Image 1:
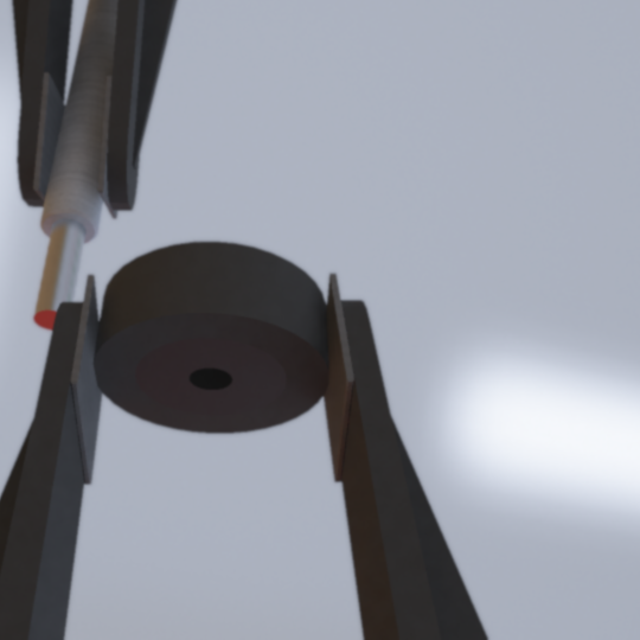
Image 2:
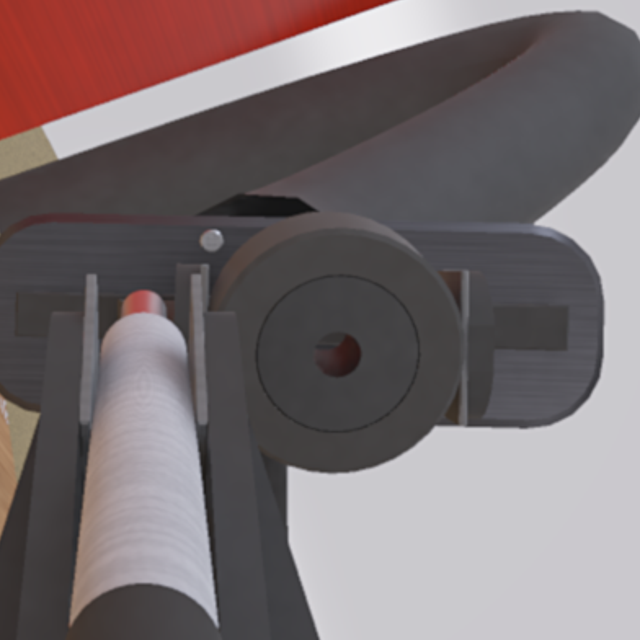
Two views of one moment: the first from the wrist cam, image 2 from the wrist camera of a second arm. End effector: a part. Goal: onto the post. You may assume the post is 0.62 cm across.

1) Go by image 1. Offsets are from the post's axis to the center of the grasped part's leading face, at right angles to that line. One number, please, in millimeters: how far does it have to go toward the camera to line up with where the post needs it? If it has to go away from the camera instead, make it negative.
-9.6 mm
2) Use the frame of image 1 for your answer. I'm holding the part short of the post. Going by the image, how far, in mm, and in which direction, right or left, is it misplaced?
26.4 mm, right
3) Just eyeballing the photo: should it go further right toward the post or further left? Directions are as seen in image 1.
It should go further left.
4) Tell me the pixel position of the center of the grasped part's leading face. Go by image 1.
(214, 307)
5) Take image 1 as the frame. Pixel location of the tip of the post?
(51, 320)
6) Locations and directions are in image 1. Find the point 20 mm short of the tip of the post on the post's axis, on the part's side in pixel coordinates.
(31, 429)
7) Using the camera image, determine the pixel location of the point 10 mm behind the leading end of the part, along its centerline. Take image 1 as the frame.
(211, 360)
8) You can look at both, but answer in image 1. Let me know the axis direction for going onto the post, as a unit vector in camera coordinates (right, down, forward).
[0.04, -0.76, 0.65]
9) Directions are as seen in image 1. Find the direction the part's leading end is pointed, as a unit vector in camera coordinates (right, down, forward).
[0.04, -0.76, 0.65]
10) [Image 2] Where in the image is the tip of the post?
(143, 312)
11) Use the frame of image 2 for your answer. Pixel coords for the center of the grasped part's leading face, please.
(337, 354)
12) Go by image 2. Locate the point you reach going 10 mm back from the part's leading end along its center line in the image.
(327, 335)
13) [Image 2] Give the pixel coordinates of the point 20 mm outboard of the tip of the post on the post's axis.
(143, 279)
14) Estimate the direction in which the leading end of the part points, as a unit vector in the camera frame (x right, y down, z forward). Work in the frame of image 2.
[0.00, 0.18, -0.98]
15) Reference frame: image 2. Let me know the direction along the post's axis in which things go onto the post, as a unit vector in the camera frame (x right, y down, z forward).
[0.00, 0.18, -0.98]
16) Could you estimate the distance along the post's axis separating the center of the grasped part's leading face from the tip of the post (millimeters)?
0.1
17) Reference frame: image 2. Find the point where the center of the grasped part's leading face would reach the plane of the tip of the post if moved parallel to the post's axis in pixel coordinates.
(337, 355)
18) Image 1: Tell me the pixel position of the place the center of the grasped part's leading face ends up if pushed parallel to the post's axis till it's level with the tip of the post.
(214, 306)
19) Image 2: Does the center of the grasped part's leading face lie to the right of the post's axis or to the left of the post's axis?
right
